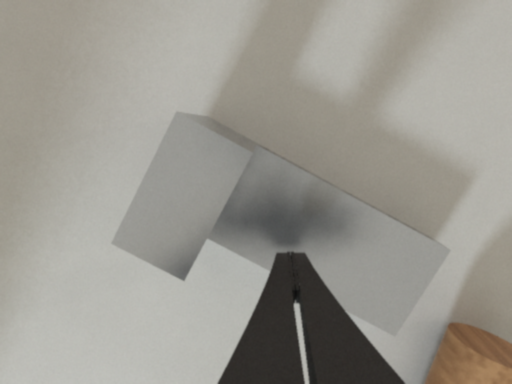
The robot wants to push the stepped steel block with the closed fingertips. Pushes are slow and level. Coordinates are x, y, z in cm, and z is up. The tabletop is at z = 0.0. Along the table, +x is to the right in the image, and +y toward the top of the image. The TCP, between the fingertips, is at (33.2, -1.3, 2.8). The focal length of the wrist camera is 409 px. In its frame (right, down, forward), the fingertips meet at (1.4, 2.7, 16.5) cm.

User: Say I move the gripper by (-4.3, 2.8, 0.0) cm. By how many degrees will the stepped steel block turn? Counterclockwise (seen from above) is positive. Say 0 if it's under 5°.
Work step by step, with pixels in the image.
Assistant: The push goes from (290, 257) to (181, 189).
In the image, it goes mostly left.
The center of mass is at (266, 213).
The push's line passes below the center of mass.
Pushing left, below the center of mass, turns it clockwise.
Answer: -17
